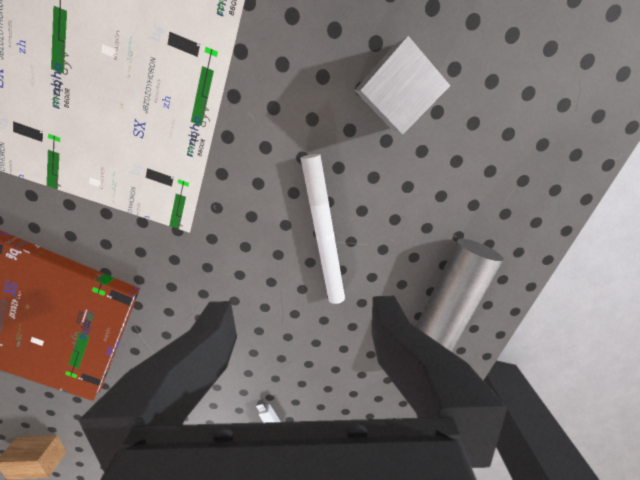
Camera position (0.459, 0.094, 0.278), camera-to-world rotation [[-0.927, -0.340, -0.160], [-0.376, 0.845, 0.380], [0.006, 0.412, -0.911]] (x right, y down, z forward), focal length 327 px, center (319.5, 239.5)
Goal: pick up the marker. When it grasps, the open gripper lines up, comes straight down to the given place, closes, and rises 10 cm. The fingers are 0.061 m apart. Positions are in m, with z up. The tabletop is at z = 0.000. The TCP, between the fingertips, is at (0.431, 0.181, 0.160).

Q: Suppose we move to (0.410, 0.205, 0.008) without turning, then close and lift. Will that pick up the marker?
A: Yes.

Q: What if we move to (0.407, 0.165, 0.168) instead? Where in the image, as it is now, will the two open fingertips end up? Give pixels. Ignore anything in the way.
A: (296, 323) and (444, 318)

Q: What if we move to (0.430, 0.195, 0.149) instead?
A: (234, 328) and (358, 324)
